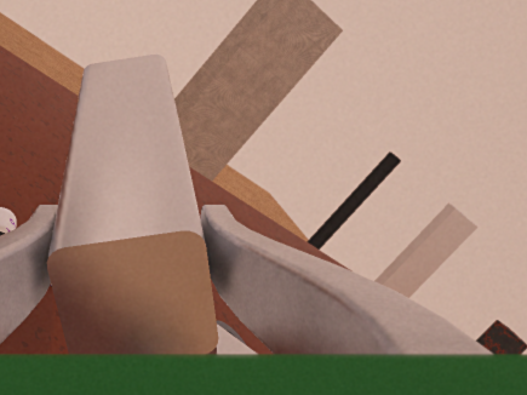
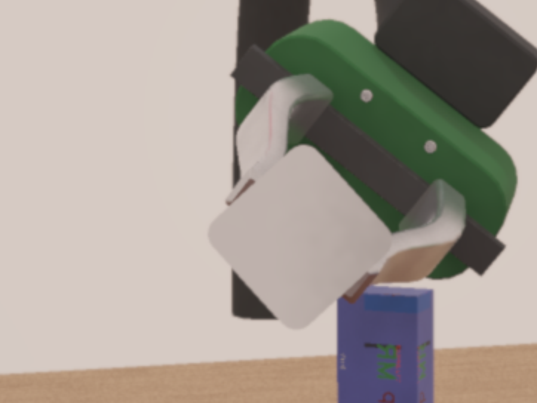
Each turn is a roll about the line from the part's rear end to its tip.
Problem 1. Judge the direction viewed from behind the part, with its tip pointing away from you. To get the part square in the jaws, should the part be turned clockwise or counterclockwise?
Clockwise
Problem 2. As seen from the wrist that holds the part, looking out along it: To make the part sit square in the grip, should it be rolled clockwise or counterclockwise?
Clockwise
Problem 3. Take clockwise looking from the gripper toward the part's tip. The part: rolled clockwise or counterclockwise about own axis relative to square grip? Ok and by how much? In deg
Counterclockwise, 9°
